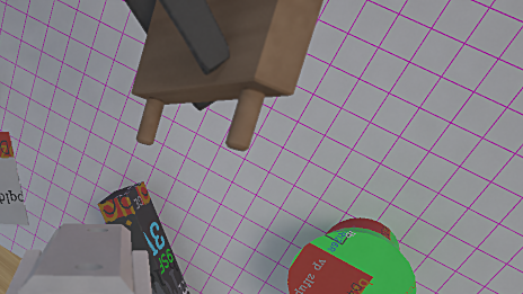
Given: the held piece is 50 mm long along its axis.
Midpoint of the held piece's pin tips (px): (183, 145)
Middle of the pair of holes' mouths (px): (93, 246)
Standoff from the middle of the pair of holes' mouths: 22.3 mm
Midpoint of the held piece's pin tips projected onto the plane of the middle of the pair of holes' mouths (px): (179, 247)
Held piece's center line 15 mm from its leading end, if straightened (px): (186, 71)
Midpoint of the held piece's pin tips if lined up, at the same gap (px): (93, 145)
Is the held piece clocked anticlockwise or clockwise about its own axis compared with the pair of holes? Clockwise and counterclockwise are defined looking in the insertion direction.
Anticlockwise
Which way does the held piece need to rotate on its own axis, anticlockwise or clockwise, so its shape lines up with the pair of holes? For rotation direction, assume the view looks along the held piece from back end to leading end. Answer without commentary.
Clockwise
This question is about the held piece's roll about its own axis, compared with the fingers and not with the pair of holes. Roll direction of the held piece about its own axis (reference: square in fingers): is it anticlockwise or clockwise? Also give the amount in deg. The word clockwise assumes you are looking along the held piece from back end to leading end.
31° anticlockwise
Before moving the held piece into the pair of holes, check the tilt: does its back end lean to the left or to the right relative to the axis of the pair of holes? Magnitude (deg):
15° right
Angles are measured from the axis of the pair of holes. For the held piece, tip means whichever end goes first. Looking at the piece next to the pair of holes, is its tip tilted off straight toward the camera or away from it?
Its tip is tilted off toward the camera.
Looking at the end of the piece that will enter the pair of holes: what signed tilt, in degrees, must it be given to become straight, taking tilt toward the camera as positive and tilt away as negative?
-9°
